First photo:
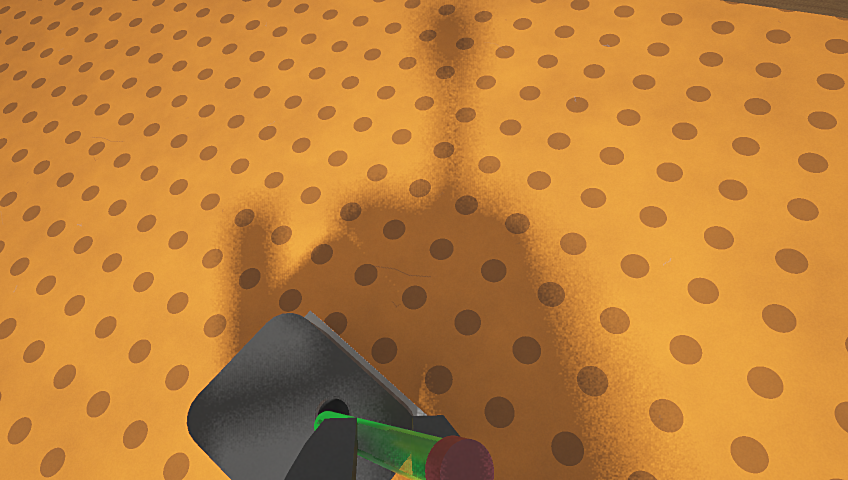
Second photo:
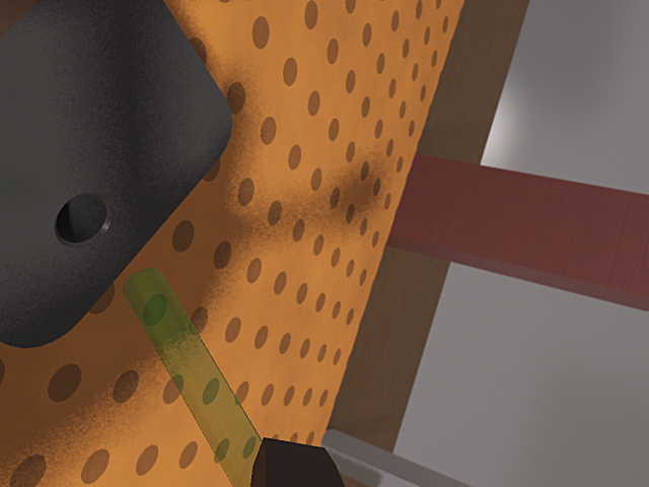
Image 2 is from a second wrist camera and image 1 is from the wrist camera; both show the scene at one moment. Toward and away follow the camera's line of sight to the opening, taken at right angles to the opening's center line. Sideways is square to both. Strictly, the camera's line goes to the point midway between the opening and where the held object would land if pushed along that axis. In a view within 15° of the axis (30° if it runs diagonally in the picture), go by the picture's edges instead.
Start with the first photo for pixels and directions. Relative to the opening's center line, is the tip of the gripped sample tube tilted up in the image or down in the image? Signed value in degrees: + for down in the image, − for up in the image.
-1

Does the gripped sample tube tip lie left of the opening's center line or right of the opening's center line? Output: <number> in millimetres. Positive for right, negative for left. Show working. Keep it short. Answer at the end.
Tip at (326, 424), opening at (333, 415)
Gap along the axis ≈ 24.9 mm
Pushed straight in, it lands at (337, 419)
Its miss has a component of 4.3 px right
Scale that way ≈ 2.5 px/mm
Offset = 4.3 / 2.5 = 1.7 mm
Final answer: 1.7

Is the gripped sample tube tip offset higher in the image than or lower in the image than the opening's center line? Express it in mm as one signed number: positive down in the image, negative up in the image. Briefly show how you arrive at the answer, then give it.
Tip at (326, 424), opening at (333, 415)
Gap along the axis ≈ 24.9 mm
Pushed straight in, it lands at (337, 419)
Its miss has a component of 4.4 px down in the image
Scale that way ≈ 2.69 px/mm
Offset = 4.4 / 2.69 = 1.6 mm
Final answer: 1.6

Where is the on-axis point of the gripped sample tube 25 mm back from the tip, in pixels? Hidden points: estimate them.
(347, 431)

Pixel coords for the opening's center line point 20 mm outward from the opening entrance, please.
(324, 418)

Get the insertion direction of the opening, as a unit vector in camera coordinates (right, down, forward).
[-0.03, 0.32, 0.95]

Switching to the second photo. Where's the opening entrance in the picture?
(84, 220)

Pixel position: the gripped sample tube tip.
(140, 278)

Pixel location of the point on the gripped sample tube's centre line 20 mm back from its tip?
(186, 357)

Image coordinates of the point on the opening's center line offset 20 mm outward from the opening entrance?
(134, 259)

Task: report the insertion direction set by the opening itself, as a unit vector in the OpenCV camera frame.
[-0.75, -0.45, 0.48]

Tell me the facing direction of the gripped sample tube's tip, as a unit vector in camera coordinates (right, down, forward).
[-0.56, -0.78, 0.30]

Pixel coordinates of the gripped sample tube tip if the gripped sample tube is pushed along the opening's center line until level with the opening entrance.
(77, 228)

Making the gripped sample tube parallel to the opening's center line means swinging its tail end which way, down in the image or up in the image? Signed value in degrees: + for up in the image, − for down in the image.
19

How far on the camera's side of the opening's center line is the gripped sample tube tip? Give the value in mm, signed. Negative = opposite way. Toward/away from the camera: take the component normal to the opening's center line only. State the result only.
0.1
